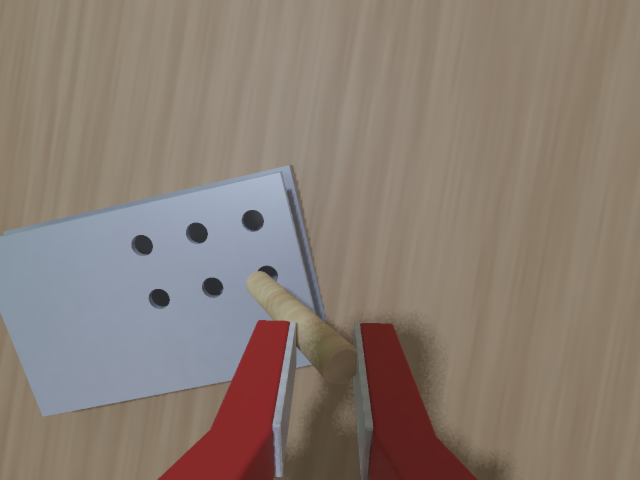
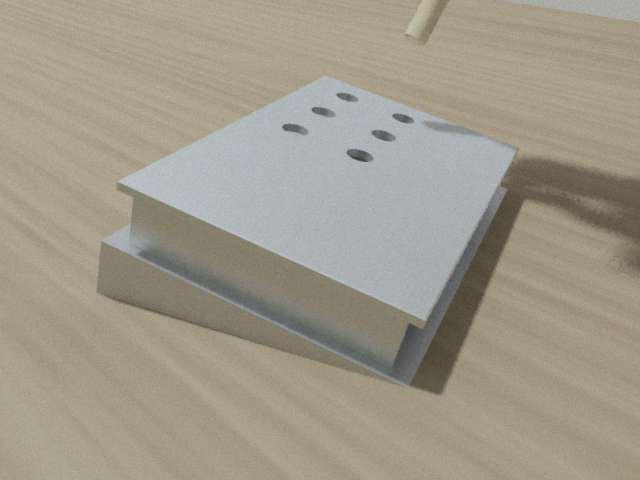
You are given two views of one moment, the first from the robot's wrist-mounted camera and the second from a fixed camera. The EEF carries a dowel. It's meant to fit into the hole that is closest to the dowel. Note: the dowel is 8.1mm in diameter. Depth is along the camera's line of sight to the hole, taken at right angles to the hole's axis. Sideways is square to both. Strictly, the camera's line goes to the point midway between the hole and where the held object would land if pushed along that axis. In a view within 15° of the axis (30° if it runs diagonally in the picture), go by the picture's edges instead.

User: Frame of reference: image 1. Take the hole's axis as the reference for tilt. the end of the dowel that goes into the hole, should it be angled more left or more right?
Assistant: right

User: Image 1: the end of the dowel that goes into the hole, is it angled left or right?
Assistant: left

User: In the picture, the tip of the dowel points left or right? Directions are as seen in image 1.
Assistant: left

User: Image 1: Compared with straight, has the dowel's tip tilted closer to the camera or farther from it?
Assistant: Farther from the camera.

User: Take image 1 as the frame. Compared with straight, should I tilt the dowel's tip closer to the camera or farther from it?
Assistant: Closer to the camera.

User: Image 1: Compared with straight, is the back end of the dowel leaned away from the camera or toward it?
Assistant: Toward the camera

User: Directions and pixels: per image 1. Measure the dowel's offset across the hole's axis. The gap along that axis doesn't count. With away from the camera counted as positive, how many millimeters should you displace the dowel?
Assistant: 6 mm
